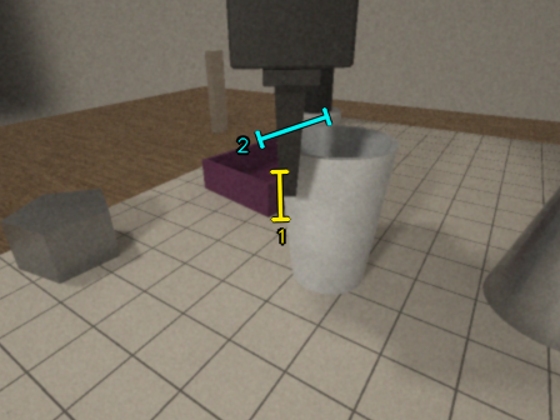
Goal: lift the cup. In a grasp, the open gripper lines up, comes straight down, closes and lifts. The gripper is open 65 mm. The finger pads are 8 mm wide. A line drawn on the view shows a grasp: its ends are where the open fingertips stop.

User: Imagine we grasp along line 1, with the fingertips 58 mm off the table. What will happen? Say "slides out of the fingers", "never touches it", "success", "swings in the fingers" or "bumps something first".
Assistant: slides out of the fingers
